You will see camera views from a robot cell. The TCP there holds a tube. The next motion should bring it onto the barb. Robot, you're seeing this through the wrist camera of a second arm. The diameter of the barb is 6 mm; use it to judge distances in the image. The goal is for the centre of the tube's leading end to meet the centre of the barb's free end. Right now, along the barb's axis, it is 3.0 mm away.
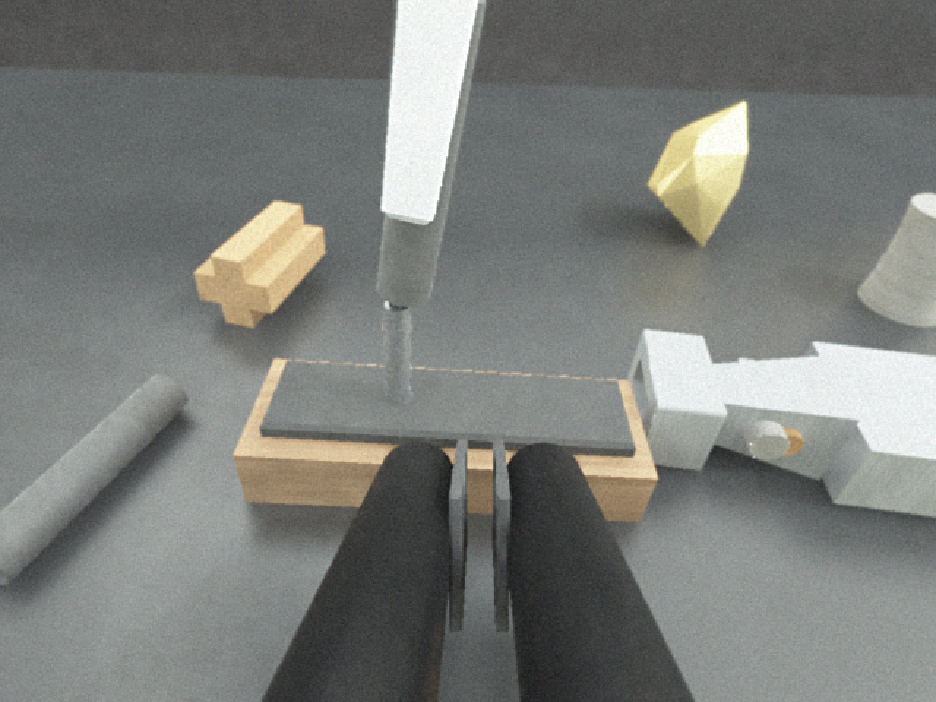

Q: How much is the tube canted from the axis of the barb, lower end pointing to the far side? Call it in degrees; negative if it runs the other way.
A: 1

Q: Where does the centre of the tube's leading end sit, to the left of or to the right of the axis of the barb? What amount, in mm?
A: 1.3 mm right

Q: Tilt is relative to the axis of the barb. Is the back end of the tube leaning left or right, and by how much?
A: Right, 7°
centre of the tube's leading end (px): [403, 291]
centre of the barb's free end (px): [396, 304]
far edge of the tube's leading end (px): [403, 276]
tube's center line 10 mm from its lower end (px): [410, 245]
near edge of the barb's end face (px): [396, 311]
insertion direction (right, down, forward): [-0.07, 0.78, 0.62]
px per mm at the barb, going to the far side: 3.0
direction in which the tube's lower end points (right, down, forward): [-0.20, 0.76, 0.62]
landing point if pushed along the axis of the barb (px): [403, 304]
